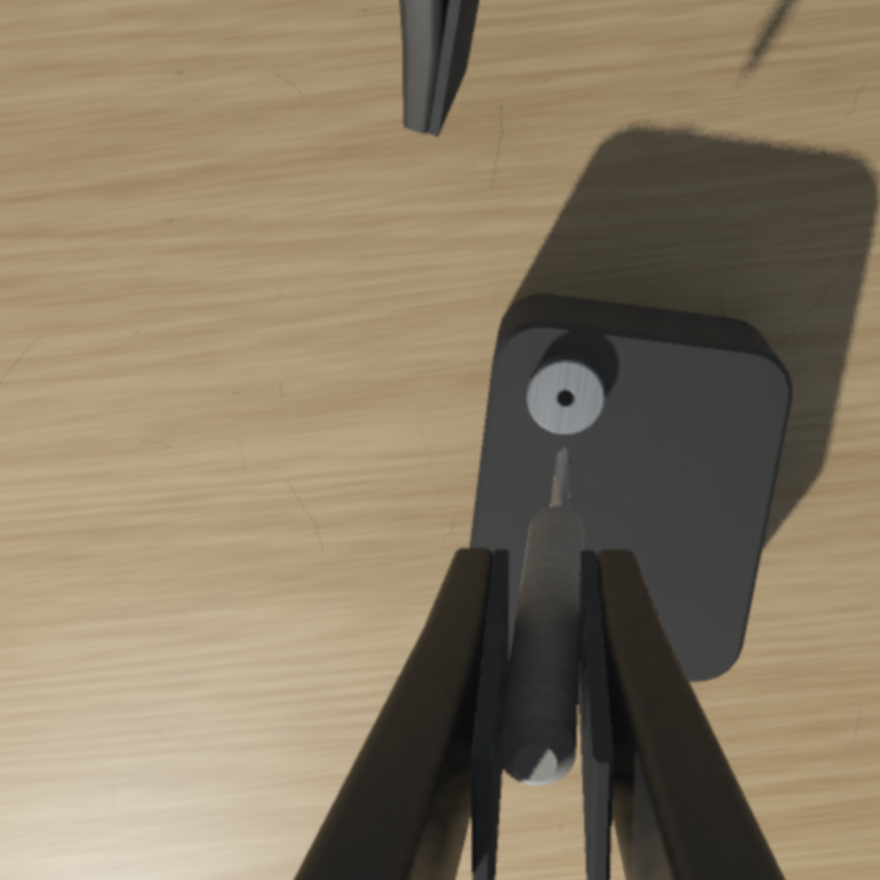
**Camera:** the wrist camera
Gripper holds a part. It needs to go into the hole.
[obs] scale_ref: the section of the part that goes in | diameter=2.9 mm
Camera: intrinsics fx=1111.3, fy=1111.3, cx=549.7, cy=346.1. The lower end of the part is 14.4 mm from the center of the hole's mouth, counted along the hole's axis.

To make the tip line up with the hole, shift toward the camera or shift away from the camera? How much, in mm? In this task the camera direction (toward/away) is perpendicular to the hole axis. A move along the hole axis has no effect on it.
5 mm toward
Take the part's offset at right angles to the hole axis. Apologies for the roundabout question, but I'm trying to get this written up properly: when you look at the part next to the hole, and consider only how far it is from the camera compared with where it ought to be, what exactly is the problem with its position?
It's too far from the camera
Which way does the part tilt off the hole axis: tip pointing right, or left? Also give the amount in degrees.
2.7° right
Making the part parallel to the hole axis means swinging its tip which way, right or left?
Left
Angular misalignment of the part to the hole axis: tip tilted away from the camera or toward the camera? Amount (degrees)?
0.9° toward
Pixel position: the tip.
(565, 448)
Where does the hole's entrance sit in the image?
(565, 398)
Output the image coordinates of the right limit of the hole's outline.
(574, 397)
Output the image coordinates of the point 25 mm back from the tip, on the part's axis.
(559, 505)
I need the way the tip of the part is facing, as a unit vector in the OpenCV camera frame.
[0.05, -0.28, 0.96]
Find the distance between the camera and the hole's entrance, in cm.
21.6 cm
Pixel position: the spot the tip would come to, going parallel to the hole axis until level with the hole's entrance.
(564, 423)
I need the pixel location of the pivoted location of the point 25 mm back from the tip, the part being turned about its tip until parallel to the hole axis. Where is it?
(566, 503)
